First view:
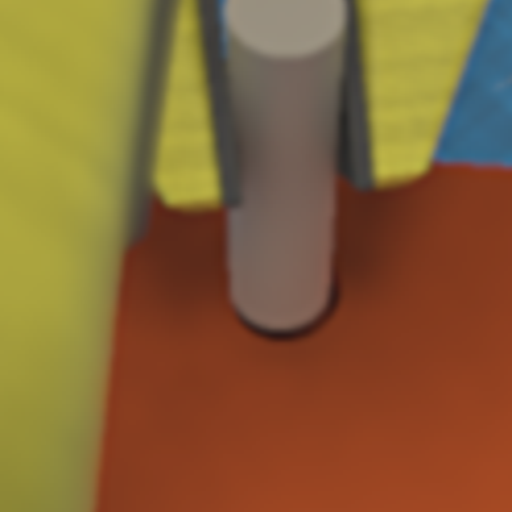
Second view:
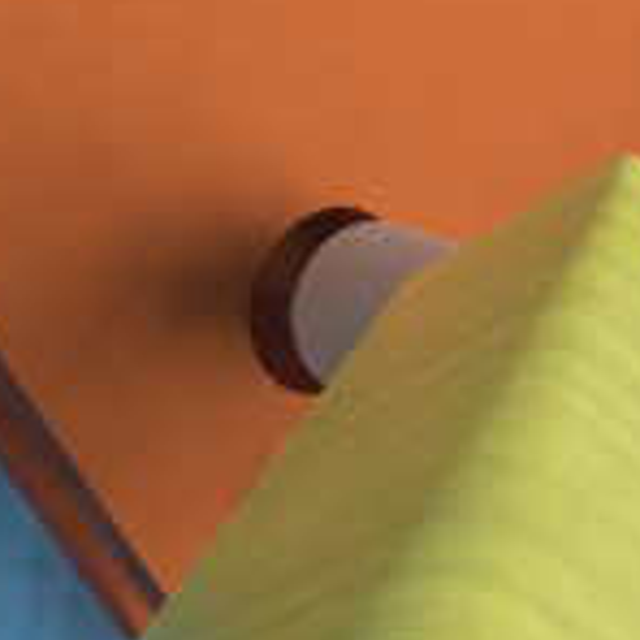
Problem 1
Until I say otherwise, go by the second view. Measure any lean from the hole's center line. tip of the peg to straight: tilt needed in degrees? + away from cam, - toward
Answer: -7°
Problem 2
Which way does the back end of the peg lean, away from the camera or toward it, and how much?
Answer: Toward the camera, 7 degrees.
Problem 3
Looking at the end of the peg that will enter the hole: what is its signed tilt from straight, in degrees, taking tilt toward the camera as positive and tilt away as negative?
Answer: -7°
